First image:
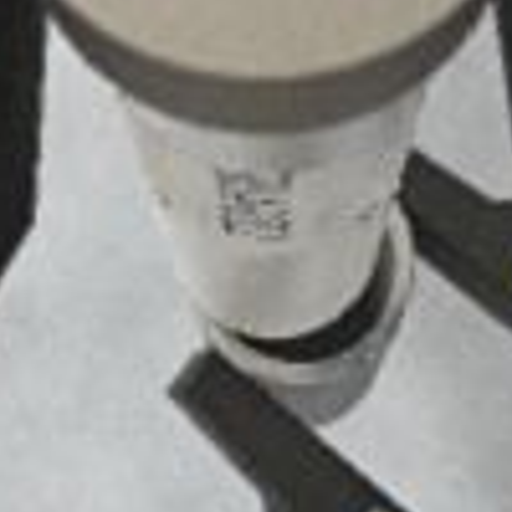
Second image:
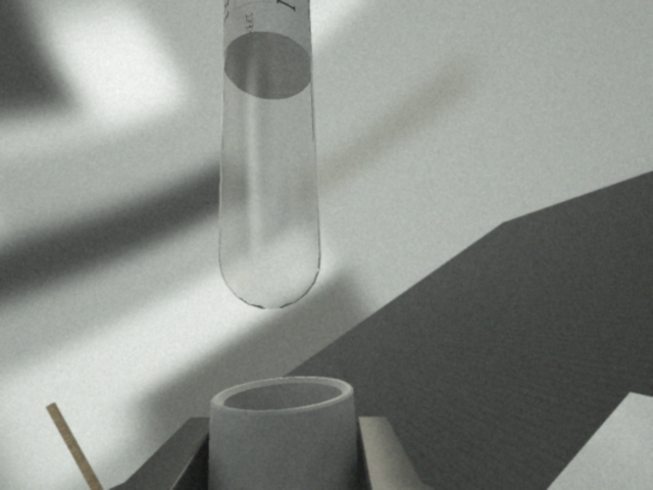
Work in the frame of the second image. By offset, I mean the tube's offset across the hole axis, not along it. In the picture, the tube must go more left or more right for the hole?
More right
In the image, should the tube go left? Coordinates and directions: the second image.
No
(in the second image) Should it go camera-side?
Yes.
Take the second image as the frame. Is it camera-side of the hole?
No.
